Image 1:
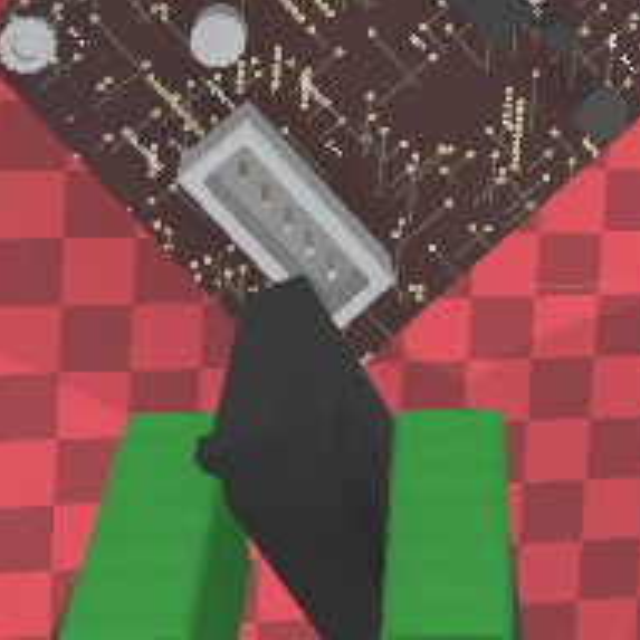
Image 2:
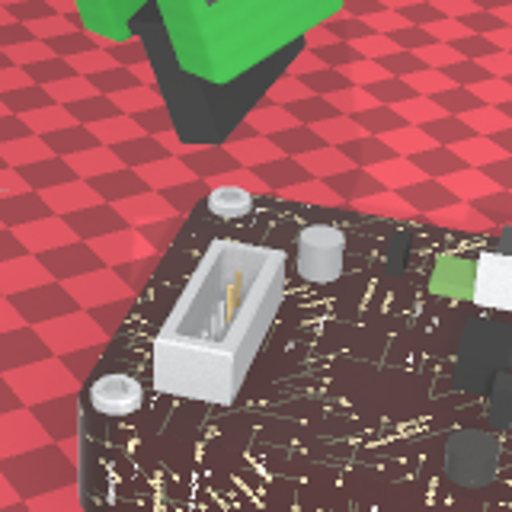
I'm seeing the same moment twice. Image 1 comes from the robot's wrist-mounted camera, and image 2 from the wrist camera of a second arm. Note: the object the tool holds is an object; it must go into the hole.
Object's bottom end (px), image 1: (328, 370)
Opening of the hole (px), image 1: (288, 232)
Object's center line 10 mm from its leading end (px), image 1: (317, 459)
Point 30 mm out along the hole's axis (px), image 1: (292, 355)
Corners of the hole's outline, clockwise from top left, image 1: (200, 181), (244, 143), (372, 282), (330, 319)
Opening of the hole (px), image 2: (223, 292)
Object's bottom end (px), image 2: (245, 93)
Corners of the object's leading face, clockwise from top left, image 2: (267, 44), (309, 44), (221, 146), (178, 144)
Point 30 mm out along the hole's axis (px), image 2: (231, 101)
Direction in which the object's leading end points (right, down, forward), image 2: [0.28, 0.81, 0.52]
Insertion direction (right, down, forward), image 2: [-0.05, 0.87, 0.49]
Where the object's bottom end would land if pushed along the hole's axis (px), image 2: (234, 304)
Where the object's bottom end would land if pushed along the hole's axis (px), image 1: (316, 233)
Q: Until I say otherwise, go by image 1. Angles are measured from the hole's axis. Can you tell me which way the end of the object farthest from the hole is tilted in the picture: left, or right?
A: Left
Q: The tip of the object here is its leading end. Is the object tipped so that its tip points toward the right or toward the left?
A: Its tip points toward the right.
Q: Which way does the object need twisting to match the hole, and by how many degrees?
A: Counterclockwise, 14.8°
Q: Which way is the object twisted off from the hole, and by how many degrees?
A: Clockwise, 14.8°
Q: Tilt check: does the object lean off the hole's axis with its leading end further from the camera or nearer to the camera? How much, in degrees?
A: 17.2 degrees nearer
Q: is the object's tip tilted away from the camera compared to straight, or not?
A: no
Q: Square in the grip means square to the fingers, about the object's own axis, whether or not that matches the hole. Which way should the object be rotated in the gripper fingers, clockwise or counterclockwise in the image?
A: Clockwise
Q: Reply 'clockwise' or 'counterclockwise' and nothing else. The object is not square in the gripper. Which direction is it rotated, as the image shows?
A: counterclockwise
